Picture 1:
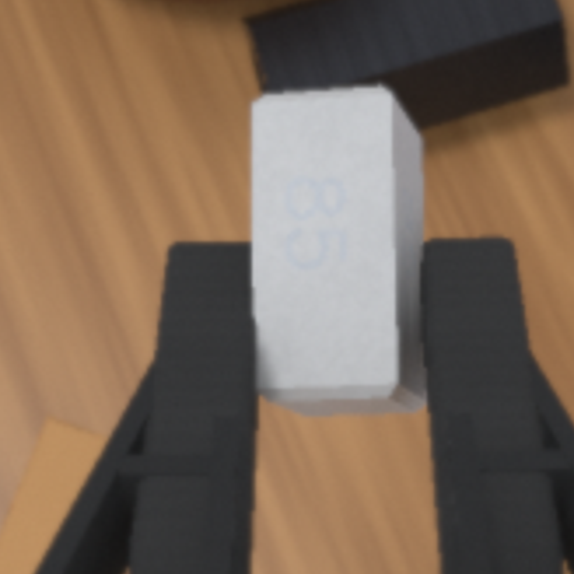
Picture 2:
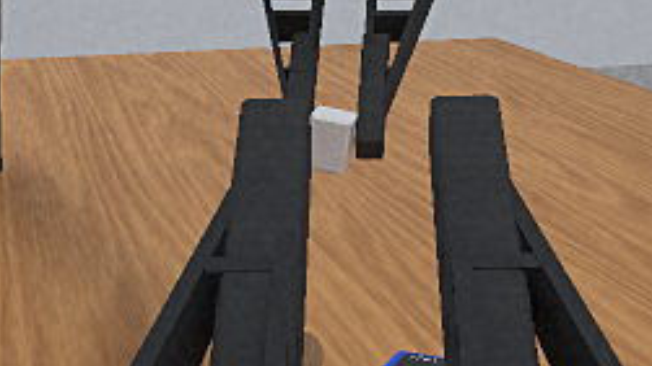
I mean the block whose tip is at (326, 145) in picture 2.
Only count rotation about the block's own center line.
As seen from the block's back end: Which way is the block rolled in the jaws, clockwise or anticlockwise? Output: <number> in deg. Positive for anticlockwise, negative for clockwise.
12
